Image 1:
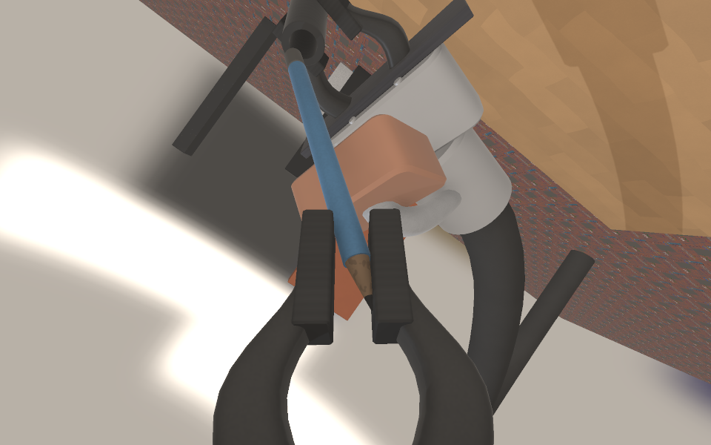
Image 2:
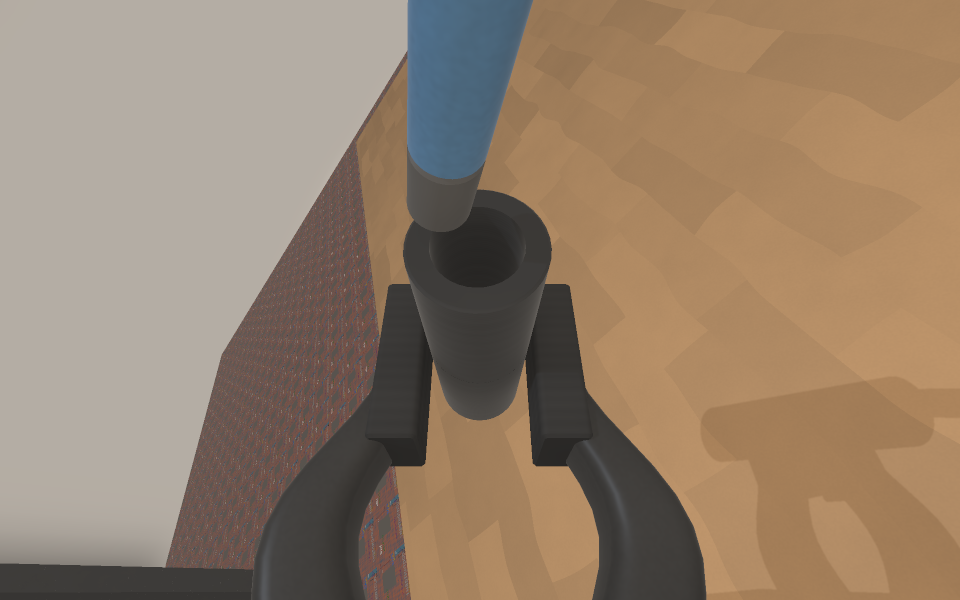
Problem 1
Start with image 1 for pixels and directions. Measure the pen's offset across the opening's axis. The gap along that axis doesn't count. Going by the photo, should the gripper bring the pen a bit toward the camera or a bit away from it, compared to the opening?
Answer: A bit toward the camera, 3 mm.
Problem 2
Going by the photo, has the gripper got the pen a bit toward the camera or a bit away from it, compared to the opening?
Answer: A bit away from the camera, 3 mm.
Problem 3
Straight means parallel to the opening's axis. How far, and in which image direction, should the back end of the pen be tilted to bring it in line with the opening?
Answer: 14° to the left
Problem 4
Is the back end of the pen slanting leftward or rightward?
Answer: It slants rightward.
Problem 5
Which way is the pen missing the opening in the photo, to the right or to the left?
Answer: It's missing it to the left.
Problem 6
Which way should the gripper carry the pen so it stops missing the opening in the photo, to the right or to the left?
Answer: It should carry it to the right.
